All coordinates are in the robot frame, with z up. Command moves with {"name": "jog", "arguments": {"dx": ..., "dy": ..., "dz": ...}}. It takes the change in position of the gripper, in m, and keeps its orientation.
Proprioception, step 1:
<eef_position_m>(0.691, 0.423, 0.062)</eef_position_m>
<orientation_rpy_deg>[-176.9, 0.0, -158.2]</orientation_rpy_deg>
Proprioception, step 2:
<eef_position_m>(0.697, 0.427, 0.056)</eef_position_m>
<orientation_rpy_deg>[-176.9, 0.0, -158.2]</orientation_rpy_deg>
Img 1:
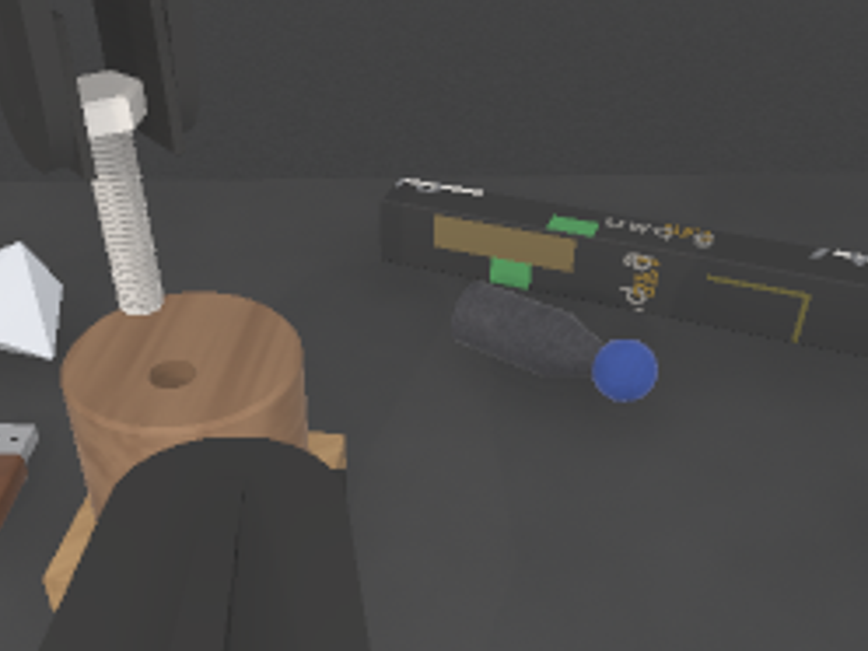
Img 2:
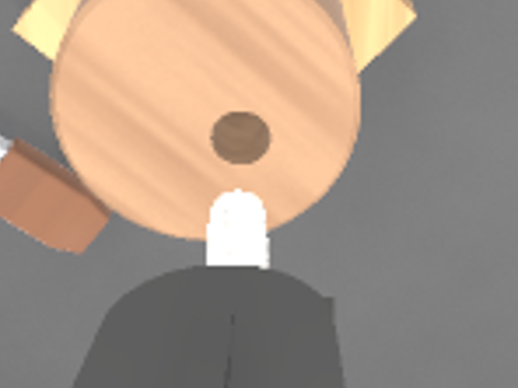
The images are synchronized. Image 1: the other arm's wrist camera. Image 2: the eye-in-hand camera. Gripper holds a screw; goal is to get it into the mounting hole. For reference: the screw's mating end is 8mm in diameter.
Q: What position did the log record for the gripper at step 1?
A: (0.691, 0.423, 0.062)

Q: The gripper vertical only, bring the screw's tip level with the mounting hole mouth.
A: {"name": "jog", "arguments": {"dx": 0.000, "dy": 0.000, "dz": -0.017}}

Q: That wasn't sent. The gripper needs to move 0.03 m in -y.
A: {"name": "jog", "arguments": {"dx": 0.000, "dy": -0.030, "dz": 0.000}}
